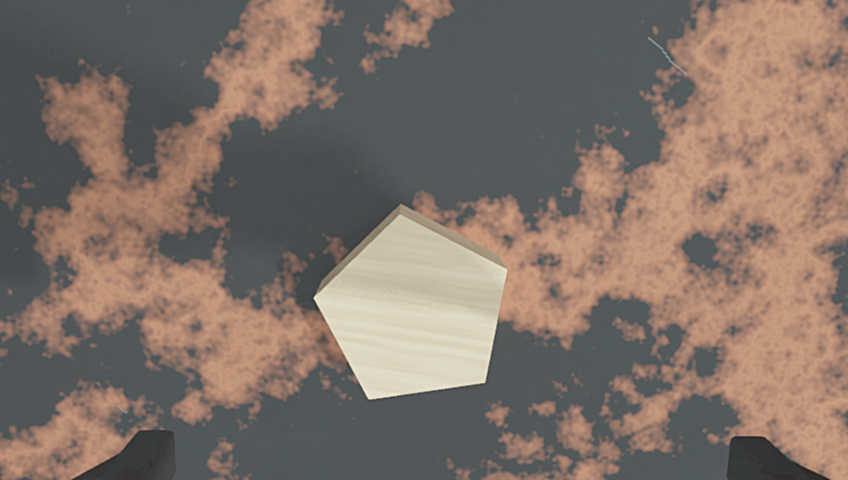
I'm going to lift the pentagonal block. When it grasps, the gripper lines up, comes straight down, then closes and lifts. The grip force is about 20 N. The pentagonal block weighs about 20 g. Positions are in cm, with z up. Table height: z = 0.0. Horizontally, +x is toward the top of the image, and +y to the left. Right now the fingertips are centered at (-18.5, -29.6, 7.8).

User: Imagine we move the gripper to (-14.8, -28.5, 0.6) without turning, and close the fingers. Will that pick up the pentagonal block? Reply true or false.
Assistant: false
